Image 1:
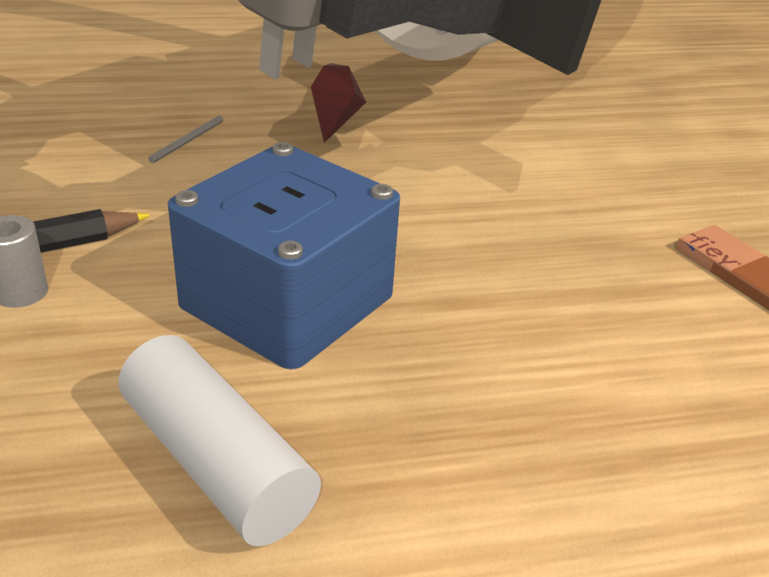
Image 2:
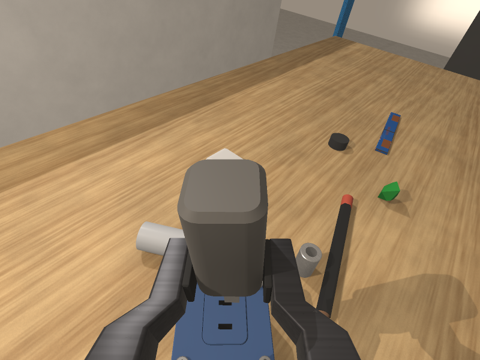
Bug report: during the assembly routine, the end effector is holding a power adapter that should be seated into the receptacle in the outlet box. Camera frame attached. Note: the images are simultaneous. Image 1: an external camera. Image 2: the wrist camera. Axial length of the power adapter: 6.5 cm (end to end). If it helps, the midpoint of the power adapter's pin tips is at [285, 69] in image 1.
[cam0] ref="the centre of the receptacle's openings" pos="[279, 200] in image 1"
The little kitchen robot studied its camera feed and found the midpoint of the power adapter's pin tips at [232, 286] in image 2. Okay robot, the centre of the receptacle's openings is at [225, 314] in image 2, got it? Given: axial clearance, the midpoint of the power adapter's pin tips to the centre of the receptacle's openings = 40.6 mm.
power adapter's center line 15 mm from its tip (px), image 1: [291, 18]
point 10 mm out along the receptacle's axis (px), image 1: [278, 171]
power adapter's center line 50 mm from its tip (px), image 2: [226, 216]
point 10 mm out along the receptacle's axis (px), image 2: [226, 306]
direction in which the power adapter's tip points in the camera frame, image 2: [0.02, 0.73, 0.69]
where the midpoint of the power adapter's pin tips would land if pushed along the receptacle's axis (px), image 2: [225, 321]
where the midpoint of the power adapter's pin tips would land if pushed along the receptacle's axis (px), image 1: [286, 195]
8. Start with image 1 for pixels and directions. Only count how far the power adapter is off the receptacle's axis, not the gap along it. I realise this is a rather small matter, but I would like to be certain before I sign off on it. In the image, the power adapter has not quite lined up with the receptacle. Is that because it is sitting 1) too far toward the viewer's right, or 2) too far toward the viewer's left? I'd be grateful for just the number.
1
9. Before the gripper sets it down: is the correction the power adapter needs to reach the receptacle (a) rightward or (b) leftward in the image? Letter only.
b
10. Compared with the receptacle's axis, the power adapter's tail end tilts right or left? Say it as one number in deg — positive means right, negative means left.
6.2
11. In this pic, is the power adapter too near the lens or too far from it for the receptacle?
Too far
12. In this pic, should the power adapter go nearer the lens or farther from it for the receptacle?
Nearer
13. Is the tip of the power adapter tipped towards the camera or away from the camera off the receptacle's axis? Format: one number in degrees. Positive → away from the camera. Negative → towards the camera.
5.0
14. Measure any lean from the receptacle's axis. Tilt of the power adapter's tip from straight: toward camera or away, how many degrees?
Away, 5.0°
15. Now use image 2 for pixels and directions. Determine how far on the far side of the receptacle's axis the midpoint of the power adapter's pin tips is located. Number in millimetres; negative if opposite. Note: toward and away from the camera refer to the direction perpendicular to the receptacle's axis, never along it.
-3.5
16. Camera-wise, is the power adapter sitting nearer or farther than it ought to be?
nearer
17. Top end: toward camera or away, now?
toward
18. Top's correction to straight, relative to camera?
2.1° away from the camera.
